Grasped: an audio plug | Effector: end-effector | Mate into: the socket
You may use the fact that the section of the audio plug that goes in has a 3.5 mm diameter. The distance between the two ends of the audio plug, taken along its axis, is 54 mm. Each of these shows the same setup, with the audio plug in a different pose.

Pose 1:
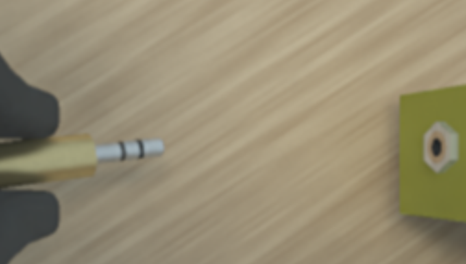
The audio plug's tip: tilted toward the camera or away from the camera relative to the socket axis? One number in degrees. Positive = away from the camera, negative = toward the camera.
+12

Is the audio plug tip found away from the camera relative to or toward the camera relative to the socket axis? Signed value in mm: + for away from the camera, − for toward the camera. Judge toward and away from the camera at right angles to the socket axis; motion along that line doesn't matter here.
+3

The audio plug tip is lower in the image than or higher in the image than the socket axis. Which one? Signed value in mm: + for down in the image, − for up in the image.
0
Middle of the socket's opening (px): [436, 147]
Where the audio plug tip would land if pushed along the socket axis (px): [428, 147]

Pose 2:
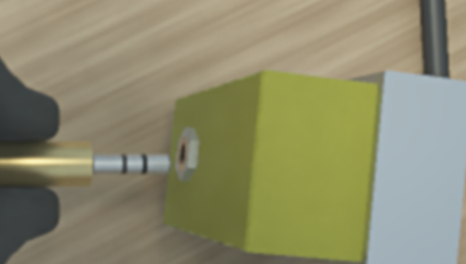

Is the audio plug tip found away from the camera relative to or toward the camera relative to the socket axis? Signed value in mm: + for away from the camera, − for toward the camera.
-3

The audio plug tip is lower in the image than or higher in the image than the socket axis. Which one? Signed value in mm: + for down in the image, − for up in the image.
+2
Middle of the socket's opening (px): [182, 153]
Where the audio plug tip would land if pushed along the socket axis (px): [186, 166]

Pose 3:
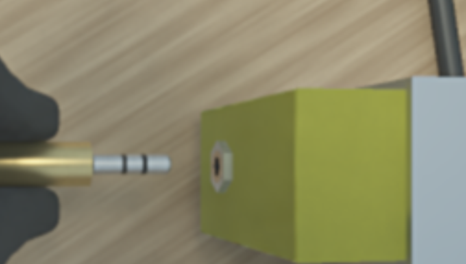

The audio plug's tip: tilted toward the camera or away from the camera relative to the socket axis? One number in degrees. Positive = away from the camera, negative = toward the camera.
0

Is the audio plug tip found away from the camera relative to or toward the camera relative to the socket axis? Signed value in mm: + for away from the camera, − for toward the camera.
-7

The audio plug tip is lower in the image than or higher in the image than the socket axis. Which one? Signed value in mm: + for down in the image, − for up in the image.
0
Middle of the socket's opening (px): [216, 166]
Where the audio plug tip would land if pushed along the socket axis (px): [228, 164]

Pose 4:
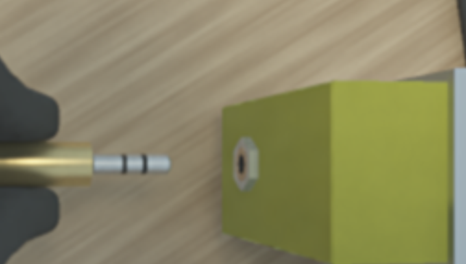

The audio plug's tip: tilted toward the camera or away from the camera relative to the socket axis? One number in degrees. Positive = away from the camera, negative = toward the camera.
0

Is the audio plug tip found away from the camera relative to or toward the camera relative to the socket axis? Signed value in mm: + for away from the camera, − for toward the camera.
0

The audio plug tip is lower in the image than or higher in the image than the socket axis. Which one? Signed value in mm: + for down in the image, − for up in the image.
0
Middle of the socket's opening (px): [241, 164]
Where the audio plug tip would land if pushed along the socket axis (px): [241, 164]

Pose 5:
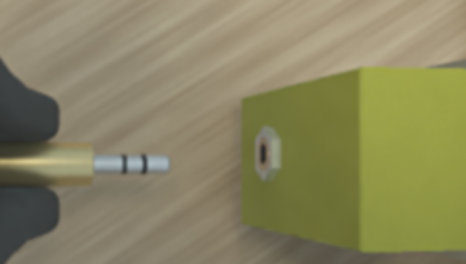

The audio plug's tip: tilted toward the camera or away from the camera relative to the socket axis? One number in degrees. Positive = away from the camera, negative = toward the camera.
+2

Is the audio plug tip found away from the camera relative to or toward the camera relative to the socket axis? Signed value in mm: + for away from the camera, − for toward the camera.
+2

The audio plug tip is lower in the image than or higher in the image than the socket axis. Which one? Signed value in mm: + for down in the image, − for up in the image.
+2
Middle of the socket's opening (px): [263, 153]
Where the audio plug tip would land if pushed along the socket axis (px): [259, 164]

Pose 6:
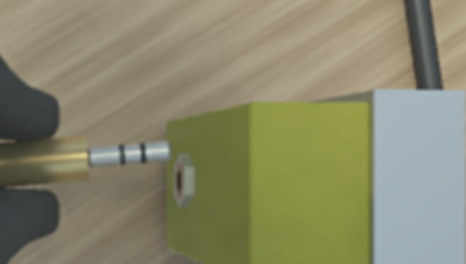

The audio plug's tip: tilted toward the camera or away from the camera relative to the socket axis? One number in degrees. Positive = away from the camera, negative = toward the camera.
-8

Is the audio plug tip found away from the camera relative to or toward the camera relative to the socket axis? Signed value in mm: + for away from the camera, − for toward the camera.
-6

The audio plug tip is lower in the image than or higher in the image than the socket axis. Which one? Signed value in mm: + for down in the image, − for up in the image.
-5
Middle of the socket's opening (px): [179, 180]
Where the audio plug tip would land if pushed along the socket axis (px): [187, 150]

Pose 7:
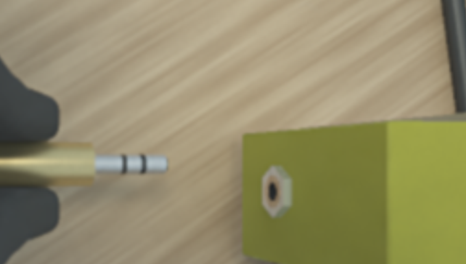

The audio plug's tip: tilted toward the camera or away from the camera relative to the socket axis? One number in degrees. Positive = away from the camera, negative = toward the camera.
0

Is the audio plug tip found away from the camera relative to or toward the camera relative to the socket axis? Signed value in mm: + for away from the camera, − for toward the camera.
0

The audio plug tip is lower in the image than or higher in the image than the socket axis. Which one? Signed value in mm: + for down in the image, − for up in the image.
-5
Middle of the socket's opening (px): [272, 191]
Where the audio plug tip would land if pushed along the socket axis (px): [273, 164]
